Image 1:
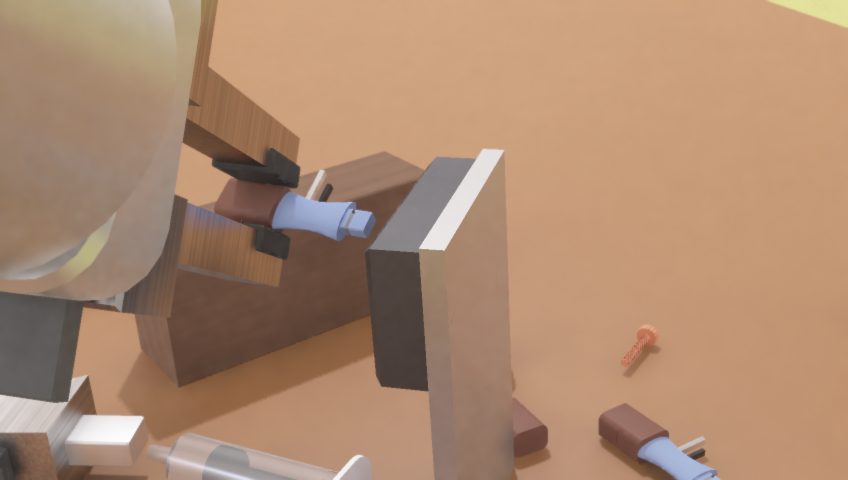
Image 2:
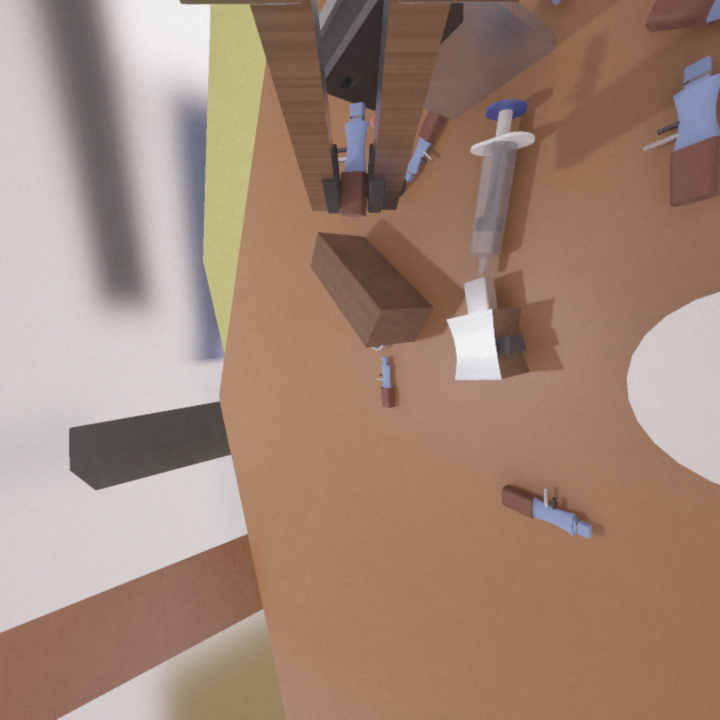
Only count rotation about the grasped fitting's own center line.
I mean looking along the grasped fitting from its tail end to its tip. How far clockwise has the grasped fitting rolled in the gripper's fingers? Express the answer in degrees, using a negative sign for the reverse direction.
-27
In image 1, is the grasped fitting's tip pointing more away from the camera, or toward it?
Toward
